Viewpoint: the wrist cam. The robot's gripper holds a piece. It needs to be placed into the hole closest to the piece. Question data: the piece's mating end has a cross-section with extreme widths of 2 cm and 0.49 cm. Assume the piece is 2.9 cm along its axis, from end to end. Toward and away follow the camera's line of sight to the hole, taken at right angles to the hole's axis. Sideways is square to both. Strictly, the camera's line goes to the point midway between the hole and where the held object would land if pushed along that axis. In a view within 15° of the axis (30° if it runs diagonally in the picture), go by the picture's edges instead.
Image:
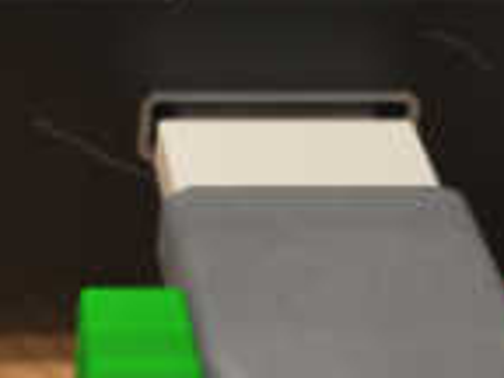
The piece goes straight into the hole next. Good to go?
Yes. It's lined up and straight, so slide it straight in.
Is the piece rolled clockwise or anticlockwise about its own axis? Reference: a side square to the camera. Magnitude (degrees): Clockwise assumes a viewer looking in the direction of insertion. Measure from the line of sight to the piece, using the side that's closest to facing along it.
clockwise, 20.1°
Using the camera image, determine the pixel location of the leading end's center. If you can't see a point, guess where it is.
[281, 141]
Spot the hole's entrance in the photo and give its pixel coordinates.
[277, 127]
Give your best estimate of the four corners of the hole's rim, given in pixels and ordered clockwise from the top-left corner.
[151, 100], [410, 100], [401, 153], [147, 153]
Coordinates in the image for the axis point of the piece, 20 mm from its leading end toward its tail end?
[355, 359]
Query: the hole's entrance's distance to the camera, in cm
13.9 cm
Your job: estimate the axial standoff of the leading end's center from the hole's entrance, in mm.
1.6 mm
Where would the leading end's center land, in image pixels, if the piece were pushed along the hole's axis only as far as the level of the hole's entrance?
[277, 127]
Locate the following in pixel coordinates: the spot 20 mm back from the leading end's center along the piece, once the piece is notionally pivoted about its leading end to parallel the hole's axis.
[355, 360]
